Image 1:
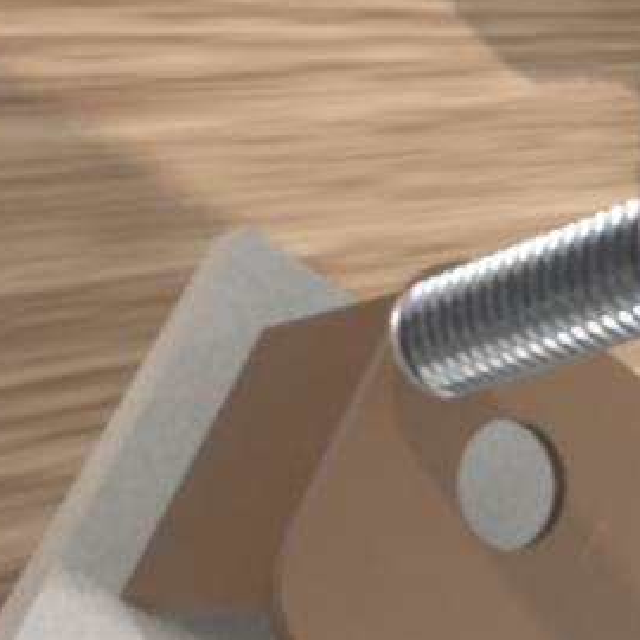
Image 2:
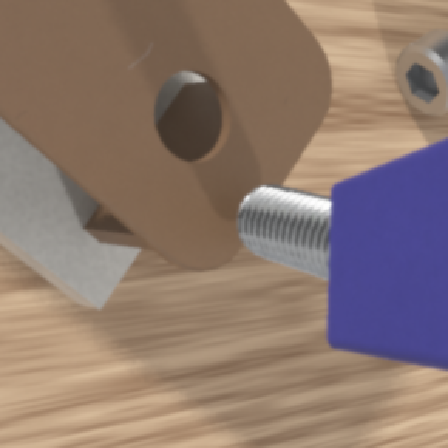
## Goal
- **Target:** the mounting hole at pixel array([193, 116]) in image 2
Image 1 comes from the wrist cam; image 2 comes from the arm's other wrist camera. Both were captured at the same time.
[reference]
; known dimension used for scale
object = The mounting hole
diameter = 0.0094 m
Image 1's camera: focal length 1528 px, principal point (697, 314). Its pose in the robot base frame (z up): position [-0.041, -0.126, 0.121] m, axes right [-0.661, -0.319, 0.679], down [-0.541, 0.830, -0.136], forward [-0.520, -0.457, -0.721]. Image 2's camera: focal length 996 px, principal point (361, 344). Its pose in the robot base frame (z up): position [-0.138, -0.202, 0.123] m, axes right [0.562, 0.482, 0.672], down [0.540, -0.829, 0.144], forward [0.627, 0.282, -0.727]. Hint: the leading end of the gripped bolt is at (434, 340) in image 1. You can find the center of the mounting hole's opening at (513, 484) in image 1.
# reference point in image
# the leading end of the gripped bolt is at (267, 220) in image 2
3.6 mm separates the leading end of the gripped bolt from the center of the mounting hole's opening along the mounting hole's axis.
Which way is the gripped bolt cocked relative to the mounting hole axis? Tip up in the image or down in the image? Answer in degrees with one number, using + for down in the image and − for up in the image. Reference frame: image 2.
-5
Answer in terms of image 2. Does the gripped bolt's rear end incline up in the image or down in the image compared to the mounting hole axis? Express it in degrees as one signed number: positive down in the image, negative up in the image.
5
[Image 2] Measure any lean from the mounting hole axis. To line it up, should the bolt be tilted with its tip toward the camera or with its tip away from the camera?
Tilt it 7° with its tip toward the camera.
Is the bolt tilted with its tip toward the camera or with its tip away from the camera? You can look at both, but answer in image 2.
It's tilted 7° with its tip away from the camera.
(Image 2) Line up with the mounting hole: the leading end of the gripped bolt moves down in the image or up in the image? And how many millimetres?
up, 10.6 mm
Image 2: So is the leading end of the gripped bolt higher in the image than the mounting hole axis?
no
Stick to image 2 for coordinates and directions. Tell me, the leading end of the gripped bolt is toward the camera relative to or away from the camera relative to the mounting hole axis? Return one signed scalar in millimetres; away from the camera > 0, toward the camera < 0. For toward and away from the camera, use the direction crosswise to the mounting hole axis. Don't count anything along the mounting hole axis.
7.1
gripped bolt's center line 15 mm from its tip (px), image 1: (594, 285)
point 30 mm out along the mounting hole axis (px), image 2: (393, 108)
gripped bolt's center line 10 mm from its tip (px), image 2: (317, 234)
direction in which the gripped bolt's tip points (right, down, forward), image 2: [-0.57, -0.24, 0.79]
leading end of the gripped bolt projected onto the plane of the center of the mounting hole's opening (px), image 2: (248, 218)
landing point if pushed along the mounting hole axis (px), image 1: (405, 346)
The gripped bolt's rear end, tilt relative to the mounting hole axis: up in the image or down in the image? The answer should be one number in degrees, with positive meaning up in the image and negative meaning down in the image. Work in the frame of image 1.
5
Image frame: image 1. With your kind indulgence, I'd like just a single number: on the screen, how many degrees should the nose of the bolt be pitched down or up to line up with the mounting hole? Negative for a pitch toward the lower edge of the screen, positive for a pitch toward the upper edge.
+5°
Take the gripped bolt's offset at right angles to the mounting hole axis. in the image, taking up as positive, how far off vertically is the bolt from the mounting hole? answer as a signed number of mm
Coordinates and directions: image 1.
+10.5 mm
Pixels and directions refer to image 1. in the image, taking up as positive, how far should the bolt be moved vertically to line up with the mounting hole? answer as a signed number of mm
-10.5 mm
